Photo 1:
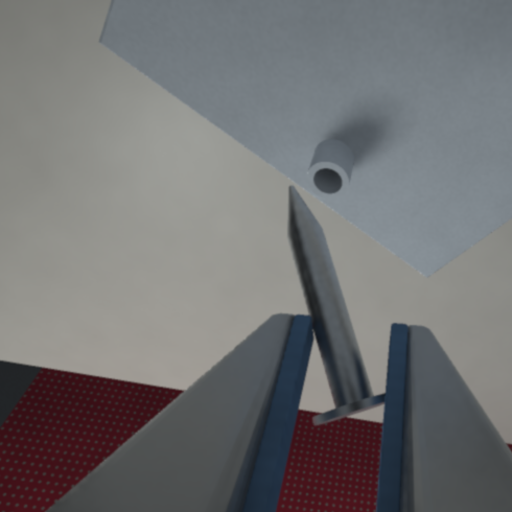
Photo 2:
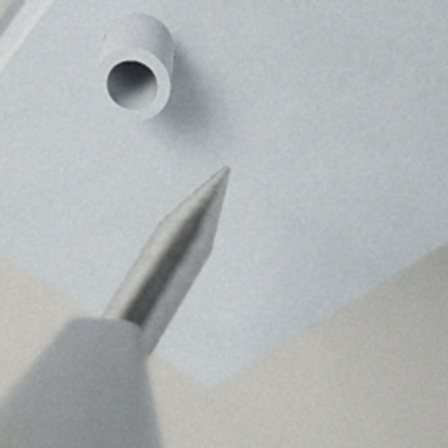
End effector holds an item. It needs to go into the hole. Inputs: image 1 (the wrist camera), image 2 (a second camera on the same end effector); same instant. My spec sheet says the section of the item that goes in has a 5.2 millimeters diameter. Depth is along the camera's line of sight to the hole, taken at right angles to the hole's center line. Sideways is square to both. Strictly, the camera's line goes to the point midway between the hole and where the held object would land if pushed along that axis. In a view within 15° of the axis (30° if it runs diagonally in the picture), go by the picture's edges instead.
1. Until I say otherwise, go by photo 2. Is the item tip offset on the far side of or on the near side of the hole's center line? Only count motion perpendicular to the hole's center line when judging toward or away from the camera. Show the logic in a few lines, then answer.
Photo 2: tip at [227, 168], hole at [132, 85]
Photo 1: tip at [291, 186], hole at [327, 181]
Let g be the gap along the axis, d the offset away from photo 2's camera, and s the offset to the right in photo 2
s ≈ 9.9 mm
In photo 2 it looks 4.8 mm out along the axis: 0.46 g + 0.88 d - 0.12 s = 4.8
In photo 1 it looks 2.4 mm out along the axis: 0.56 g - 0.22 d - 0.8 s = 2.4
Solving: g = 17.5 mm, d = -2.3 mm
Answer: Near side
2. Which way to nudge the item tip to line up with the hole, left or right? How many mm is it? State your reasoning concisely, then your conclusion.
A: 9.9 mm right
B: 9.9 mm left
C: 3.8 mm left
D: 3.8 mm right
Tip at [227, 168], hole at [132, 85]
Gap along the axis ≈ 17.3 mm
Pushed straight in, it lands at [227, 74]
Its miss has a component of 94.1 px right
Scale that way ≈ 9.55 px/mm
Offset = 94.1 / 9.55 = 9.9 mm
Answer: B
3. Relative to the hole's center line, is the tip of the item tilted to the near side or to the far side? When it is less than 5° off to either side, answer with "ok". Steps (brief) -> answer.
If it were straight, the item would be seen about 33° from end-on
It's seen about 59° from end-on
Its tail end leans 59 - 33 = 26° to the far side, so its tip points to the near side
Answer: Near side
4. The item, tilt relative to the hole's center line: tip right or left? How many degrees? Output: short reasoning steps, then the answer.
Tip at [227, 168]
10 mm back along its center line: [171, 259]
If it were straight, that would be at [226, 241]
The difference has a component of 50.1 px left
At about 12.33 px/mm, that's 50.1 / 12.33 = 4.1 mm
Its tail end leans asin(4.1 / 10) = 24° that way, so its tip points right
Answer: 24° right
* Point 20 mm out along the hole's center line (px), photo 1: [308, 251]
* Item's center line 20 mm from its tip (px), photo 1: [328, 314]
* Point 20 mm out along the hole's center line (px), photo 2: [110, 197]
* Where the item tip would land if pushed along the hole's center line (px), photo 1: [312, 129]
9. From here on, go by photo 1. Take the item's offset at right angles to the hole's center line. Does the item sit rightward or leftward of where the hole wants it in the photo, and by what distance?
Leftward, 5.3 mm
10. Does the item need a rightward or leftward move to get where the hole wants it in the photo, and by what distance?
Rightward, 5.3 mm
